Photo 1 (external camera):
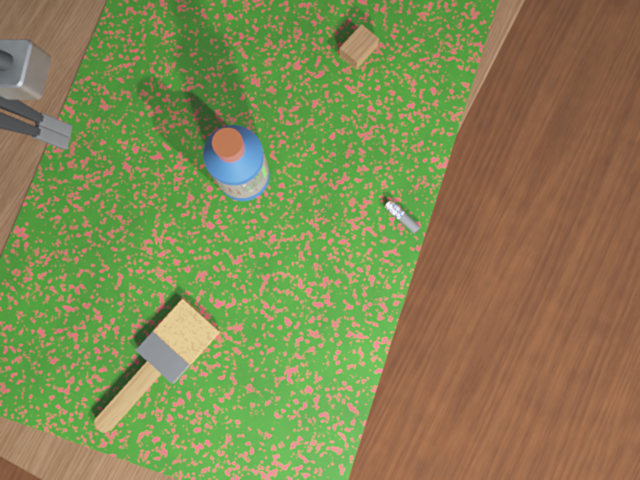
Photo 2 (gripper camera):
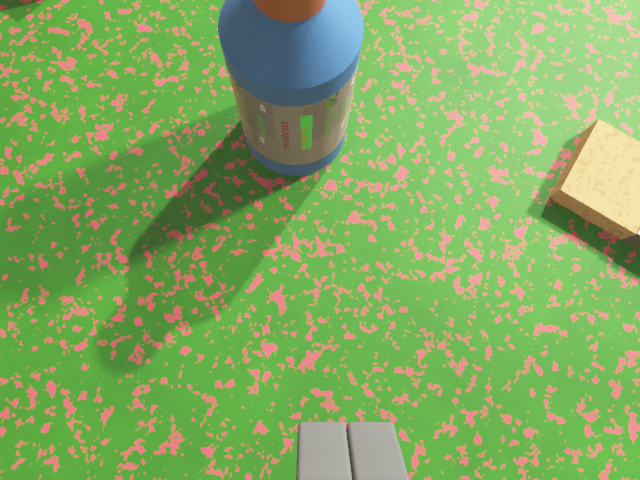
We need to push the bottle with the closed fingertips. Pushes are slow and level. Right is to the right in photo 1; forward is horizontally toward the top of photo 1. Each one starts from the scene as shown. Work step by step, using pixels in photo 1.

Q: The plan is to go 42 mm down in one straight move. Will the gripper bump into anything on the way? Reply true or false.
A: Path of the gripper's tip: [67, 137] to [84, 150]
Height above the table: 121 mm to 79 mm
Nothing is in the way.
Answer: false

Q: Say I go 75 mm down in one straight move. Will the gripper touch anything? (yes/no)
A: Path of the gripper's tip: [67, 137] to [97, 160]
Height above the table: 121 mm to 45 mm
Nothing is in the way.
Answer: no

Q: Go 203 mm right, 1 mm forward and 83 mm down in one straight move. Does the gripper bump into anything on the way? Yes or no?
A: Path of the gripper's tip: [67, 137] to [293, 161]
Height above the table: 121 mm to 38 mm
After 125 mm, a finger hits the bottle at [206, 150].
Answer: Yes

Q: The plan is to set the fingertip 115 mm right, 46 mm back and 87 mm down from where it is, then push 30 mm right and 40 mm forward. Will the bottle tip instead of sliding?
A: Center of mass: [237, 163]
Path: [209, 205] to [238, 168]
The push is 34 mm up, and the edge of the base is 29 mm past the center of mass.
Tipping takes table friction over about 0.9, and most tables have less.
Answer: No
